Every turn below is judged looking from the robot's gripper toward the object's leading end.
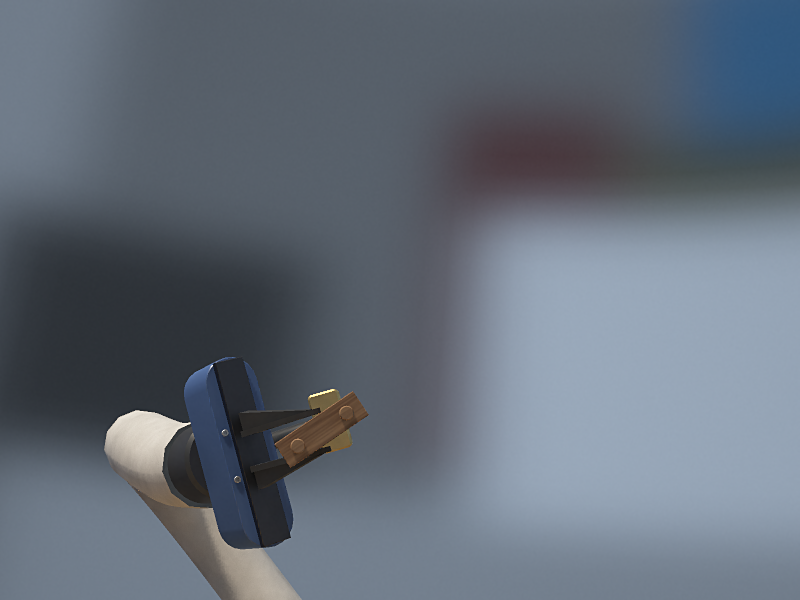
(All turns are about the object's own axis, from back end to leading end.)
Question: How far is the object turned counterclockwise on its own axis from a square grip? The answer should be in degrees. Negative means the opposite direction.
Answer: -18

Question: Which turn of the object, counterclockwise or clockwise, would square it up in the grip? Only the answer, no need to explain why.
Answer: counterclockwise
